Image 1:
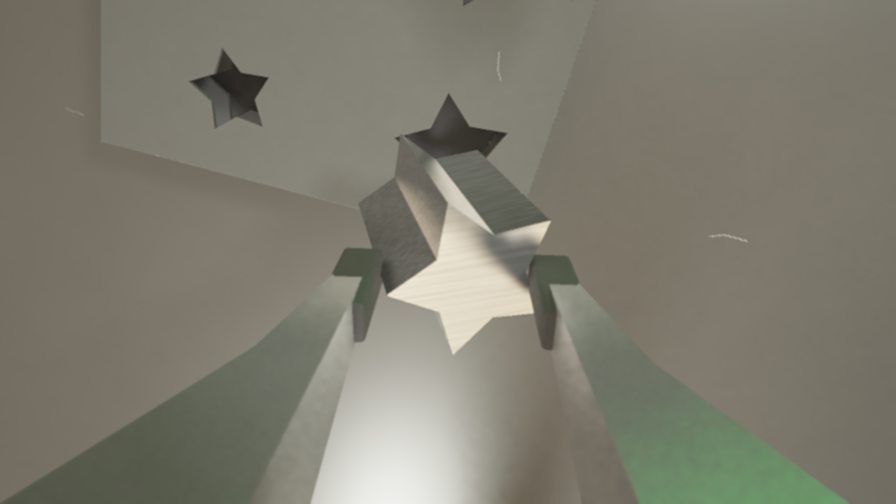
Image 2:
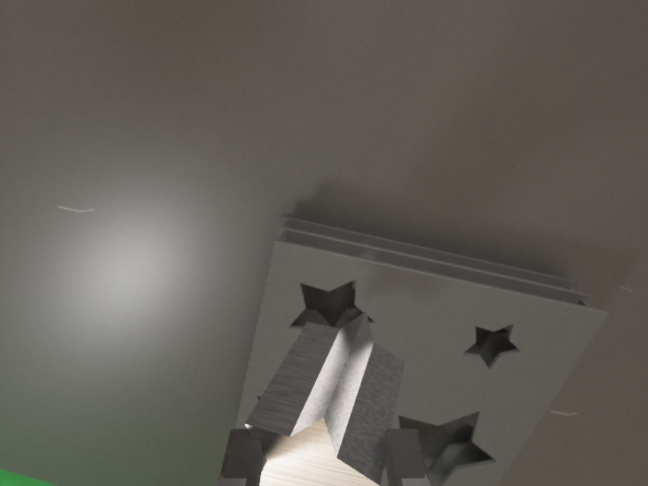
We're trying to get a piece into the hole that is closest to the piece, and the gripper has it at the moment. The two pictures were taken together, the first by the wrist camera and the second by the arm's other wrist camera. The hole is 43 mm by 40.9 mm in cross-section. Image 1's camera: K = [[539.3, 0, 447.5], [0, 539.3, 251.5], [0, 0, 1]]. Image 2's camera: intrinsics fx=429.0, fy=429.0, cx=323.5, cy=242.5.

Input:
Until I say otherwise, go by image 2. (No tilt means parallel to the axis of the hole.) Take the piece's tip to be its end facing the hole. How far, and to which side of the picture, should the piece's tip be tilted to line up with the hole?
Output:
17° to the left
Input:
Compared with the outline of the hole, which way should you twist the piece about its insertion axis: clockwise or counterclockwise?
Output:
Twist it clockwise.
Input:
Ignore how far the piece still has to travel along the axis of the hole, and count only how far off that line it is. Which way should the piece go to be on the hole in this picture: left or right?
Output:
left
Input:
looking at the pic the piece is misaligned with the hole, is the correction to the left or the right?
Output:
to the left
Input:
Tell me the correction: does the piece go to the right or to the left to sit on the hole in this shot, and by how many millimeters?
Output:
To the left, 7.7 millimeters
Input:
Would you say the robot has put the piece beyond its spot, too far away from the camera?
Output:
No
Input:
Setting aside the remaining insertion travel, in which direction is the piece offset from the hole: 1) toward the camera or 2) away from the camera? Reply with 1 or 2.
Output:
1
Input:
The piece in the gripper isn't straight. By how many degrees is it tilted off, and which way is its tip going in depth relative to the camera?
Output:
4°, tip away from the camera
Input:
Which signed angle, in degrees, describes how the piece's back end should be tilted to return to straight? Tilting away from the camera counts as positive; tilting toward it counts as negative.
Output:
+4°
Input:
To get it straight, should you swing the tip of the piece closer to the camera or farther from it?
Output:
closer
